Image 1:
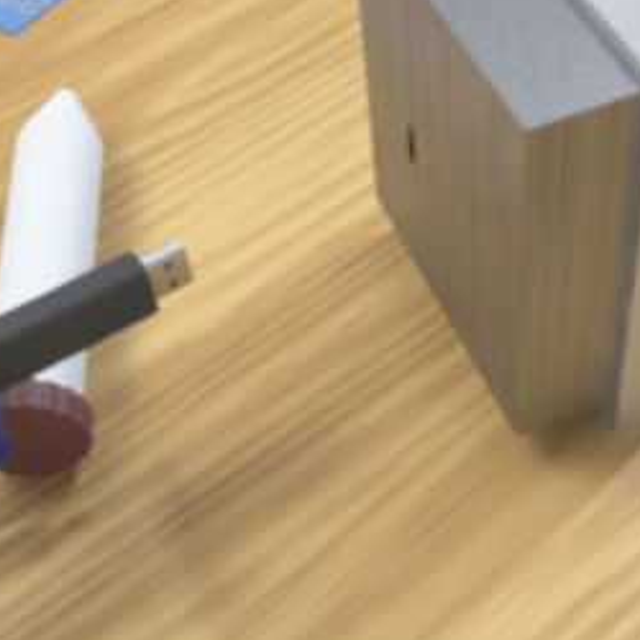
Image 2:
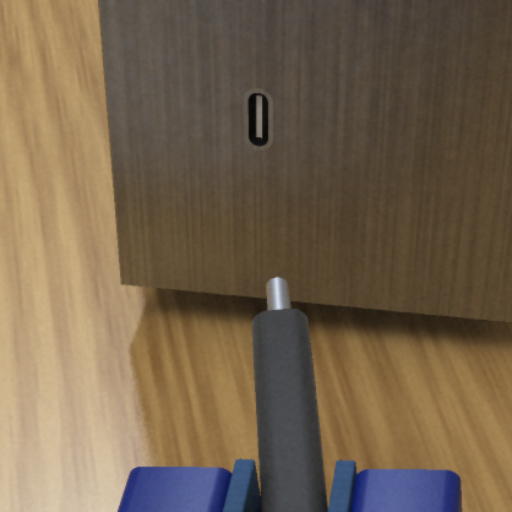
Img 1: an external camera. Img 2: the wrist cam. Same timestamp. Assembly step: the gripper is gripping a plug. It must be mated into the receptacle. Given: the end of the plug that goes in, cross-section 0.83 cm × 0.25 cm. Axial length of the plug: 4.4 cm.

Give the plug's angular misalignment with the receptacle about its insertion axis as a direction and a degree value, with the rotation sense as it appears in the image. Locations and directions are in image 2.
anticlockwise 6.3 deg
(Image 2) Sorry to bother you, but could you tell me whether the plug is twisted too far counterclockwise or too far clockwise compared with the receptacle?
Counterclockwise
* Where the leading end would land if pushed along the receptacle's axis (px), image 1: (433, 177)
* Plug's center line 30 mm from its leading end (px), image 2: (294, 486)
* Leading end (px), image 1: (186, 260)
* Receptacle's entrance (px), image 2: (258, 119)
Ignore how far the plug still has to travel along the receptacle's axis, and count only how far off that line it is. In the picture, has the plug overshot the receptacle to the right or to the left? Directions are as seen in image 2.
It has overshot to the right.
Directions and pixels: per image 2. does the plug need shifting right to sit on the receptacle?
no
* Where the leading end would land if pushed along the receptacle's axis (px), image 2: (322, 122)
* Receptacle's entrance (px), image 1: (411, 145)
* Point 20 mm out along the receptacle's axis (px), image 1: (298, 183)
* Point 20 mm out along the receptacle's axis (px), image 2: (234, 199)
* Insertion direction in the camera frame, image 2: [0.01, -0.64, 0.77]
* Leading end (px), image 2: (279, 304)
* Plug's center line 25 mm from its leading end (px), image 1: (36, 335)
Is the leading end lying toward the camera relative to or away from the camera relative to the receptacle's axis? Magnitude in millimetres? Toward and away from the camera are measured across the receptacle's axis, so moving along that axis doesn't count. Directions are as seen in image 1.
Toward, 7 mm
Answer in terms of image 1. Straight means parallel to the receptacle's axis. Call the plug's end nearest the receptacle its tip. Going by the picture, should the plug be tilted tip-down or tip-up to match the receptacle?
tip-down
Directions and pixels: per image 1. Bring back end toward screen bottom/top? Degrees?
Toward screen top, 7.8°
